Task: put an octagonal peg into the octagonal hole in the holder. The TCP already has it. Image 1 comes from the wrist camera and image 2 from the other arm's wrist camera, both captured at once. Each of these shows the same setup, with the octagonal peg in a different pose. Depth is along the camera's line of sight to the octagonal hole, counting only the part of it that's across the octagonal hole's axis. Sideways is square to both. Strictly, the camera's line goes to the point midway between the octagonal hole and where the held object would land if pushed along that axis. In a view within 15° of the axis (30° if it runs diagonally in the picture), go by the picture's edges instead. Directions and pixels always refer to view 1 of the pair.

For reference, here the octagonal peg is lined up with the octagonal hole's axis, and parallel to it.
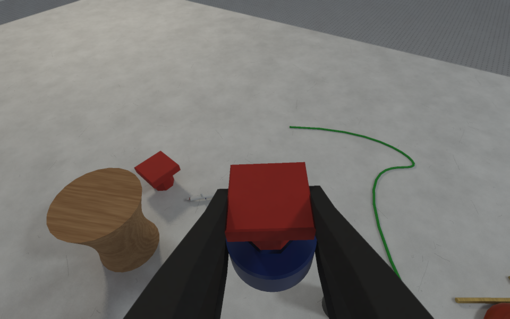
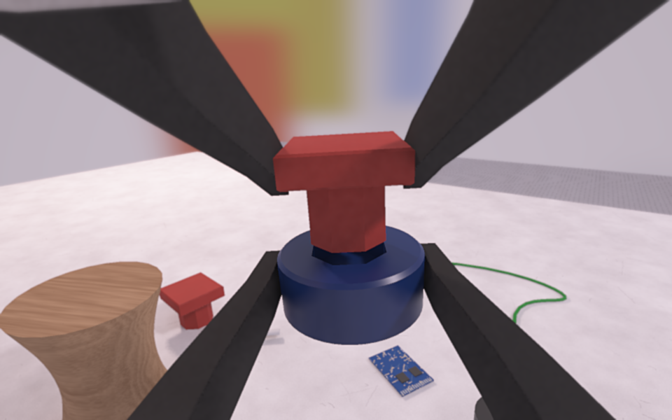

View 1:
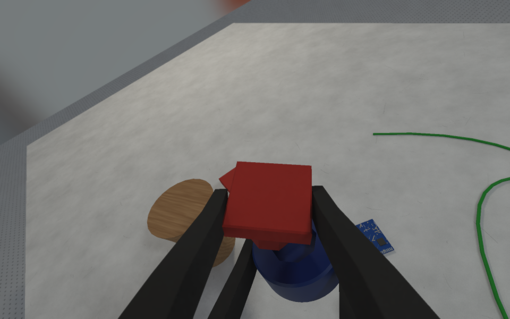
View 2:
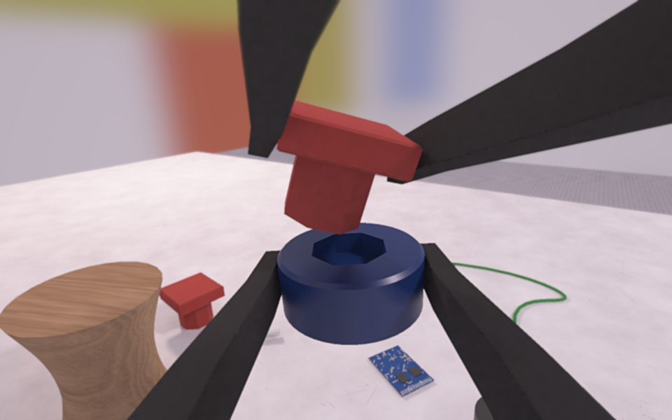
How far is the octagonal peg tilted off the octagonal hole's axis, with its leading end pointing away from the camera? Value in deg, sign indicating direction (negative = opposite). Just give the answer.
12
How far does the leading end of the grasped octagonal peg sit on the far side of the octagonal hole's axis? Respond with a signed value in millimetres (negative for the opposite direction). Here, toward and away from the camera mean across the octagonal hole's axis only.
6.4
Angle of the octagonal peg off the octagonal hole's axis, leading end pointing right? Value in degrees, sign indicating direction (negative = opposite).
-14
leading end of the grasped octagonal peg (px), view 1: (271, 228)
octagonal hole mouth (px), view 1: (292, 240)
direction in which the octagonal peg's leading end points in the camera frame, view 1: [0.06, 0.67, 0.74]
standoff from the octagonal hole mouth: 16.1 mm

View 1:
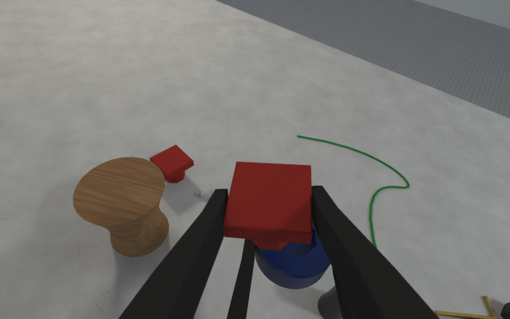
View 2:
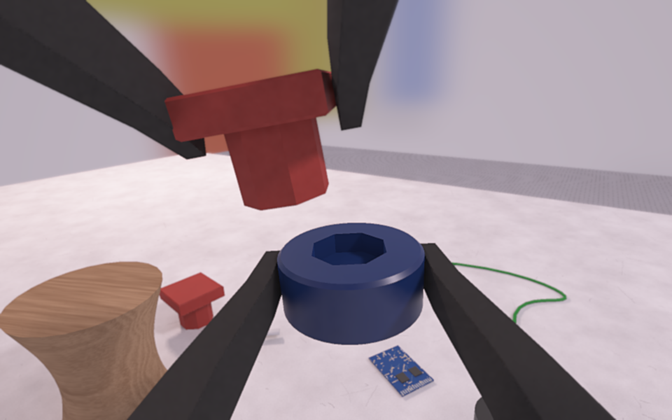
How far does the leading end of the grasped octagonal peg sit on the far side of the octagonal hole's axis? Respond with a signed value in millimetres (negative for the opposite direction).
-16.5
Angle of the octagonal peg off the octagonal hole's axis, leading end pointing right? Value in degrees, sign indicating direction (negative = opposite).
6
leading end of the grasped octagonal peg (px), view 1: (271, 228)
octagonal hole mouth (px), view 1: (295, 235)
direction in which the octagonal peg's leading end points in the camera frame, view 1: [0.06, 0.67, 0.74]
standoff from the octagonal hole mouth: 29.3 mm

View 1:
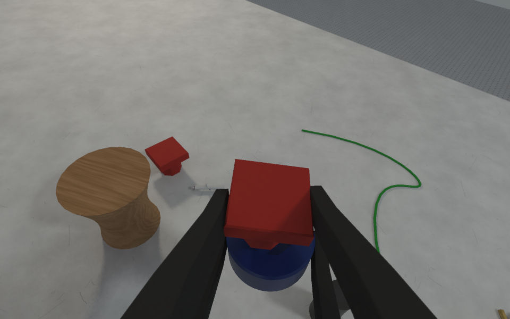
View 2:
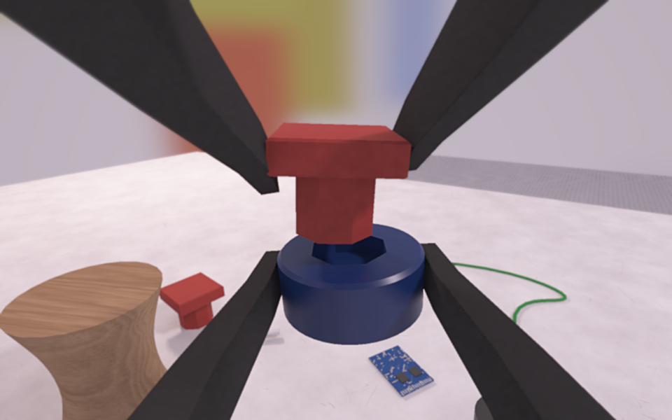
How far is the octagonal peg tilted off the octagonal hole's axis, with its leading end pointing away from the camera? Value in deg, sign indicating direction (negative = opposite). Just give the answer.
0
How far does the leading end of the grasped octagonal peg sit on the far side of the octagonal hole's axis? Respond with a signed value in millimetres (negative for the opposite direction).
-1.4
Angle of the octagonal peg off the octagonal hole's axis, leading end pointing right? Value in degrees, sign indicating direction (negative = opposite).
-5
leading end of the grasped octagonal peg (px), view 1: (262, 226)
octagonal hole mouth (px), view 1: (270, 233)
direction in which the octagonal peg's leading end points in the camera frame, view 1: [-0.11, 0.64, 0.76]
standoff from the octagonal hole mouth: 10.2 mm

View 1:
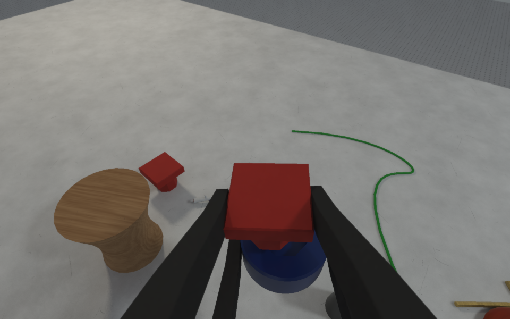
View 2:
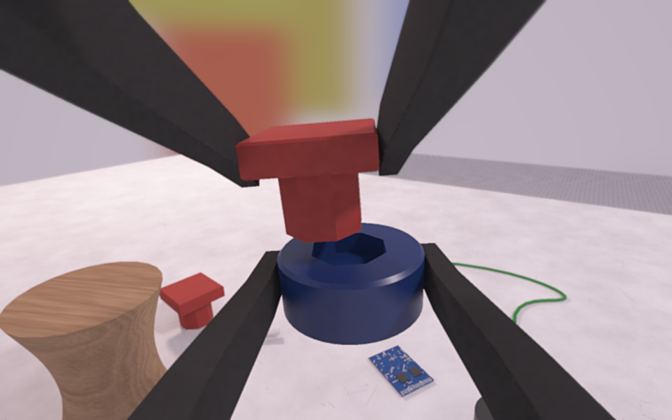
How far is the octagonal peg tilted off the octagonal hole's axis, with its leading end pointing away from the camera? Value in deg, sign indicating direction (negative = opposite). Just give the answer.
1
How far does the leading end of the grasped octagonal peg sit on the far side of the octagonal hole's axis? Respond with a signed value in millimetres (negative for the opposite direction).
-1.8
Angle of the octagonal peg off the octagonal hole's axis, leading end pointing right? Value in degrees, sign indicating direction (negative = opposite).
2
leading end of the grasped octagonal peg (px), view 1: (270, 228)
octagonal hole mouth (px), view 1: (283, 234)
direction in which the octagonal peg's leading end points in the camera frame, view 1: [0.06, 0.67, 0.74]
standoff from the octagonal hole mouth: 11.1 mm

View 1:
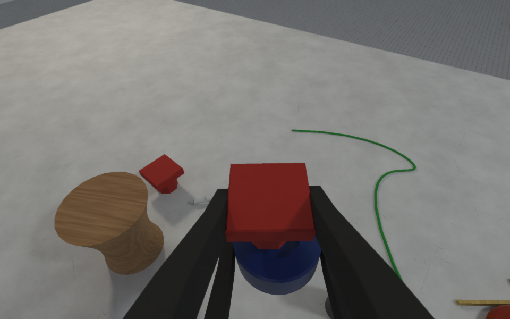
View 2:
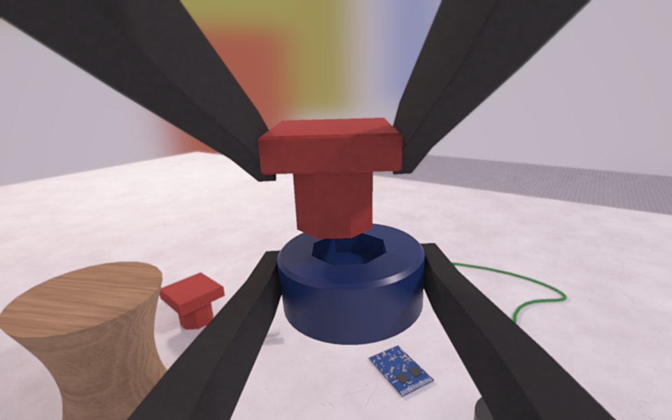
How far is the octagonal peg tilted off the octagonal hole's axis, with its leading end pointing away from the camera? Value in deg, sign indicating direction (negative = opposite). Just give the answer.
1
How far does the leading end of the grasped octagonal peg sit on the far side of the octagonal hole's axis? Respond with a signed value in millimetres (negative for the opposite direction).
0.4
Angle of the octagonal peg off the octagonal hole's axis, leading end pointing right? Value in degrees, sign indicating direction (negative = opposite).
-2
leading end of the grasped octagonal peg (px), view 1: (268, 227)
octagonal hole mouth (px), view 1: (276, 236)
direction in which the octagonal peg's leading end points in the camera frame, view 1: [0.02, 0.66, 0.75]
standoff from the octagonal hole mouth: 12.0 mm
